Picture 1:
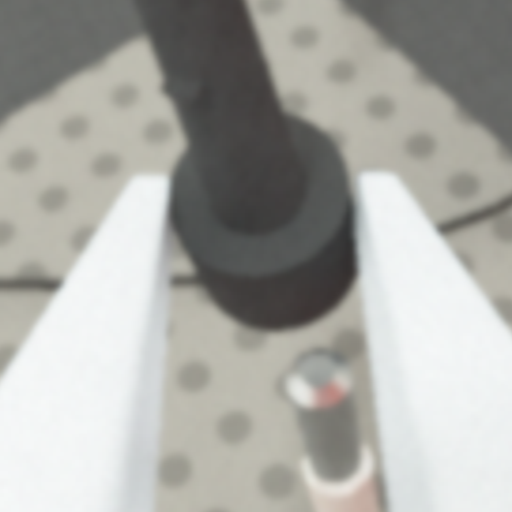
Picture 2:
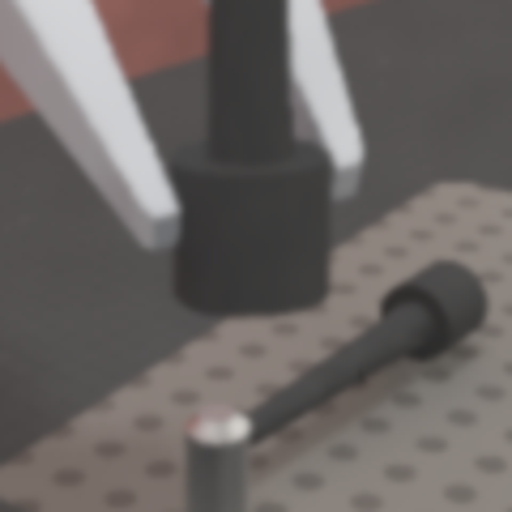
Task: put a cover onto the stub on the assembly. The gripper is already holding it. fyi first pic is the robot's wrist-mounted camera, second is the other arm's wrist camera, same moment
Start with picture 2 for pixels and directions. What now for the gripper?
Swing the cover's back end 7° closer to the camera, pivoting on its lower end. Move the cover 5 mm left and 5 mm farther from the camera. Then push it straight on.
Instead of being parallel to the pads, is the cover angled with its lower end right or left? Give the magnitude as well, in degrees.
9° left
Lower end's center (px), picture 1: (280, 255)
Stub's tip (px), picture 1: (317, 371)
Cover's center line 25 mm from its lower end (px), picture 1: (248, 163)
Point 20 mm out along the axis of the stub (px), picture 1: (303, 302)
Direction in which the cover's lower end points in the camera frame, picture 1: [0.14, 0.41, 0.90]
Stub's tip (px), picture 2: (217, 414)
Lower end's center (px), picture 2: (251, 293)
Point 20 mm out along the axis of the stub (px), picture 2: (217, 286)
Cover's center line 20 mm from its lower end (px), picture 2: (250, 143)
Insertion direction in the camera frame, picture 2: [0.03, 0.86, 0.50]
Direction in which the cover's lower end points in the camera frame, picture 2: [0.04, 0.92, 0.39]
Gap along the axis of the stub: 21 mm
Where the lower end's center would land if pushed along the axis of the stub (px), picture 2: (249, 432)
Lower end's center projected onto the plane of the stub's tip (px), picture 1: (297, 332)
